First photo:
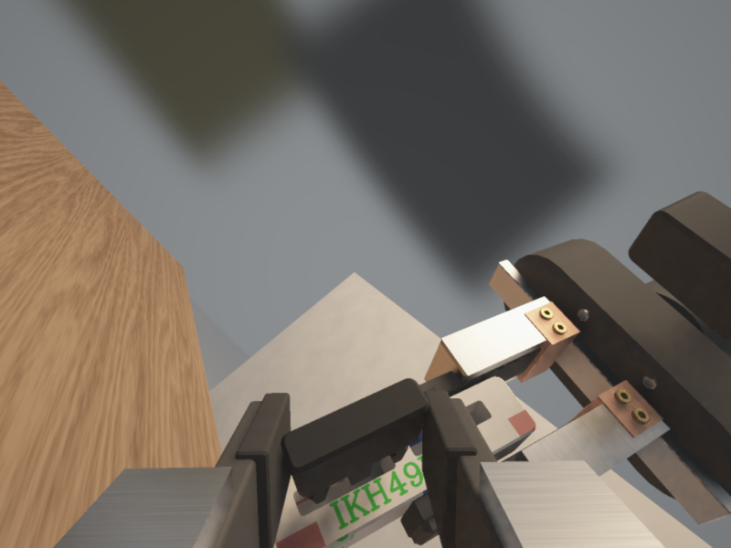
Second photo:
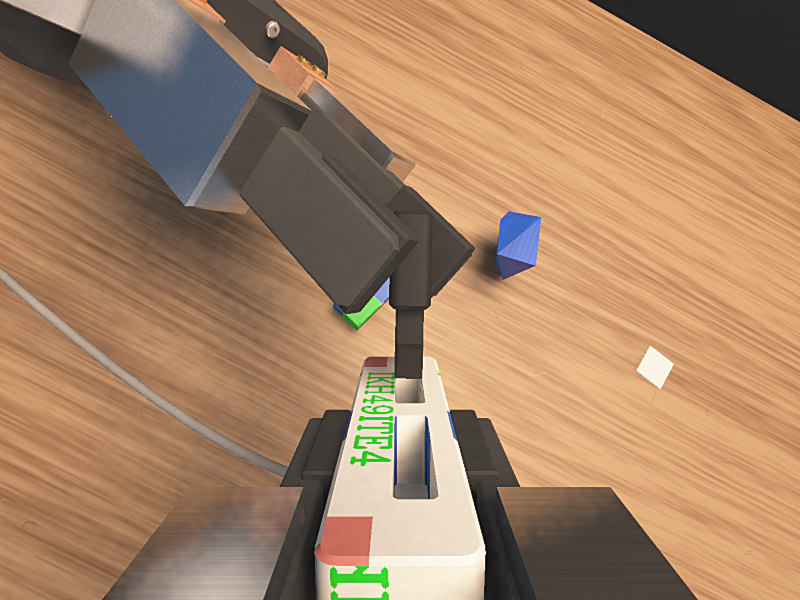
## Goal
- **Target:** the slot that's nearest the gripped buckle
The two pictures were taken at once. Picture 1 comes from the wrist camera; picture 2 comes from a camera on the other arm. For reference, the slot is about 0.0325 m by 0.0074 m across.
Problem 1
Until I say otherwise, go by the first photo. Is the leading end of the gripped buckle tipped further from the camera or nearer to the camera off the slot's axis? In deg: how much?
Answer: Further, 2°
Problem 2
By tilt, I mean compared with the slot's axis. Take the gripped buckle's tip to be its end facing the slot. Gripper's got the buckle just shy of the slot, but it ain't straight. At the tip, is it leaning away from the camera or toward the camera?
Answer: Away
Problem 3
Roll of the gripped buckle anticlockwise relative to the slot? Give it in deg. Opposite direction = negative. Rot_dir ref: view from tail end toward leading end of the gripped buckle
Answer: -1
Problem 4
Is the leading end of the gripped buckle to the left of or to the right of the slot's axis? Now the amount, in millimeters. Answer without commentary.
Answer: Right, 2 mm
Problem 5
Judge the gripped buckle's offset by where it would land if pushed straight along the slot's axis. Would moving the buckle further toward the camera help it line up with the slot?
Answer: Yes
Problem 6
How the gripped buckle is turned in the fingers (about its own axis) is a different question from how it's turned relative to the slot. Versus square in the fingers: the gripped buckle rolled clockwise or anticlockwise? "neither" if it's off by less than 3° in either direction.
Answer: Anticlockwise
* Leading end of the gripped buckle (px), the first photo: (356, 470)
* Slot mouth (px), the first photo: (346, 479)
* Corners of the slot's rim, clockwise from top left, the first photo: (291, 492), (386, 446), (397, 467), (301, 517)
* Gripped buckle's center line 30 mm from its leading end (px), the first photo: (357, 434)
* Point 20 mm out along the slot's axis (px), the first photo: (351, 457)
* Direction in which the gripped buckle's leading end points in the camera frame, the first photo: [-0.02, 0.65, 0.76]
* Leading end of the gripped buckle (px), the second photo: (408, 365)
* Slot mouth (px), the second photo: (408, 380)
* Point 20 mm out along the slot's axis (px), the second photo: (409, 308)
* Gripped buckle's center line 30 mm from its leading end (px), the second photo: (410, 251)
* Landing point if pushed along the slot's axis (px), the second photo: (408, 384)
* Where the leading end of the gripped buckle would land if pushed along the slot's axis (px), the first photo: (354, 476)
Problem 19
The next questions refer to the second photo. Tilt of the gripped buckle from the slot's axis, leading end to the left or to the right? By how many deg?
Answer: Left, 1°
